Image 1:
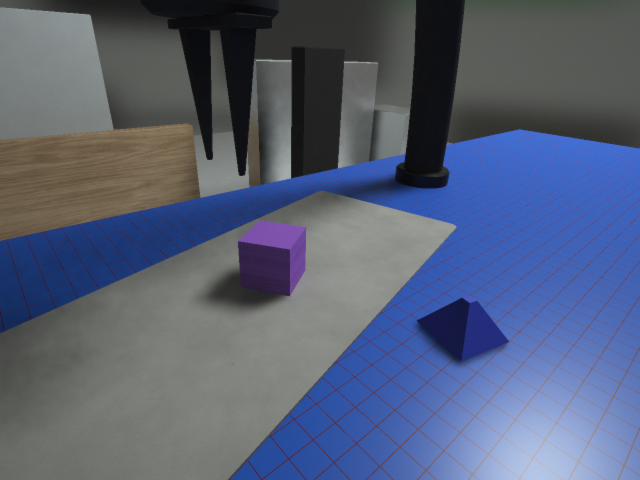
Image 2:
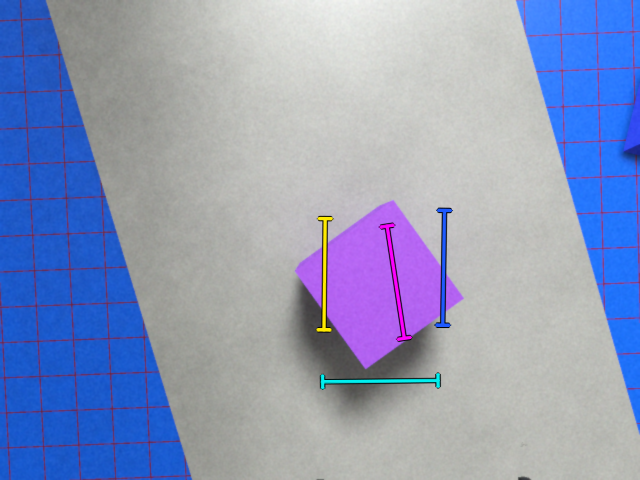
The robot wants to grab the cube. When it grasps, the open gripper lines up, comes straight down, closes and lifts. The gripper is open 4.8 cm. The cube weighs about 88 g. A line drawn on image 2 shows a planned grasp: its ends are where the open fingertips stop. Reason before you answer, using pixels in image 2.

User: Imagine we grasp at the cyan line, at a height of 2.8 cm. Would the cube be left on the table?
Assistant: Open fingertips: (322, 381) and (438, 380)
Way in: clear.
Between the pads: nothing. They close 0.8 cm to the side of it.
Answer: Yes.
